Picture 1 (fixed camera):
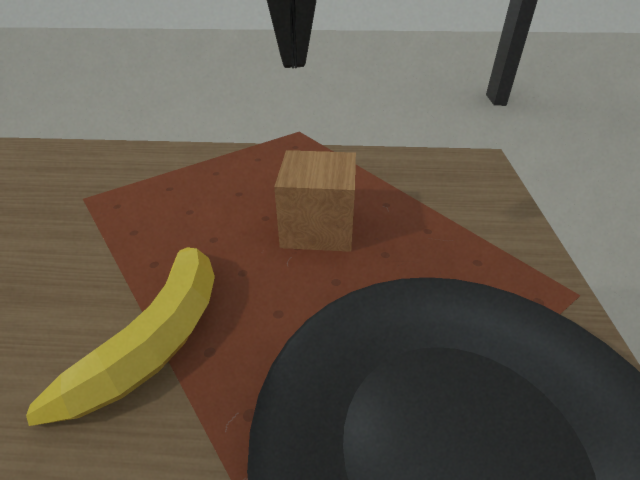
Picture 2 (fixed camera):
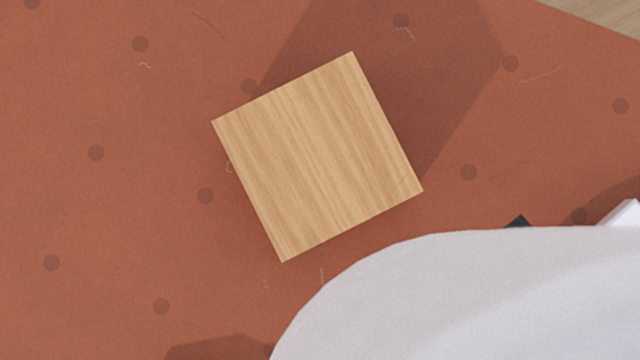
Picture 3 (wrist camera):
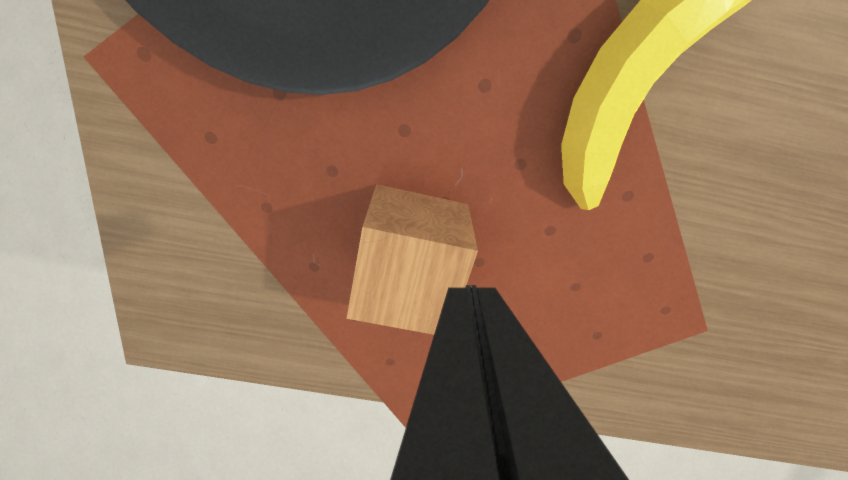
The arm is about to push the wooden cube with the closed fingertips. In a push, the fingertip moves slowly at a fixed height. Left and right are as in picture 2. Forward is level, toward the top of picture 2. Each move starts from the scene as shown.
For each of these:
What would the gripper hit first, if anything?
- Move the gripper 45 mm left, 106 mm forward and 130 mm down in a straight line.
The wooden cube
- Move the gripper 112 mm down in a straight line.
Nothing
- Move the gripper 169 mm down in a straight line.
The table
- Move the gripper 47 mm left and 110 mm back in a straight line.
Nothing
